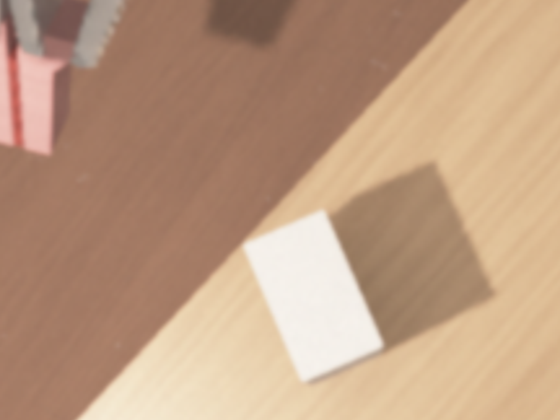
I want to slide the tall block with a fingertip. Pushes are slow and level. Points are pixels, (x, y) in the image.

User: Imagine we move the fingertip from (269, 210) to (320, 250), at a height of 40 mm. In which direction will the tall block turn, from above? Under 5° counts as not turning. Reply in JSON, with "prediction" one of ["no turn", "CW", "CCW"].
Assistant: {"prediction": "CW"}
